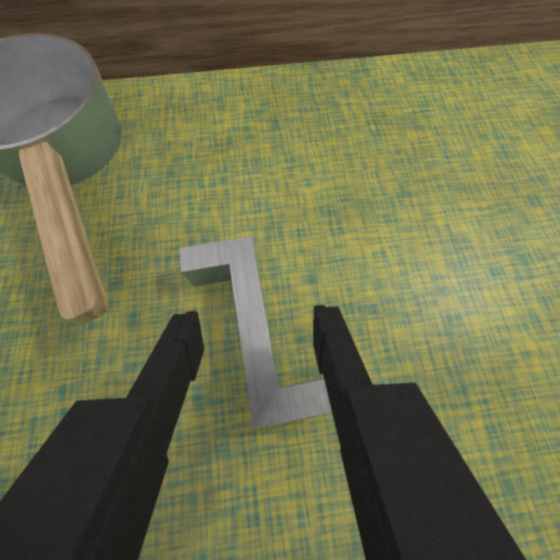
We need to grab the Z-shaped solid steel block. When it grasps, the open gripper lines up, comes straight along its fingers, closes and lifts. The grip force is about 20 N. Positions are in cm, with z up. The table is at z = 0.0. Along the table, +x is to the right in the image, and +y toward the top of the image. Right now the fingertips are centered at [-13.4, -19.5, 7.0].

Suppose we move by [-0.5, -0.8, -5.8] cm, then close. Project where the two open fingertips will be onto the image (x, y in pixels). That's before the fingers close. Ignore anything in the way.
[214, 355] and [296, 351]

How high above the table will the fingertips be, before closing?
1.3 cm

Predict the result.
A finger hits the Z-shaped solid steel block on the way in.

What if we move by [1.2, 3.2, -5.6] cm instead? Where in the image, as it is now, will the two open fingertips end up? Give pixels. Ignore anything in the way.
[240, 300] and [318, 296]

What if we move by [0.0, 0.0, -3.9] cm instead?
[216, 341] and [306, 336]
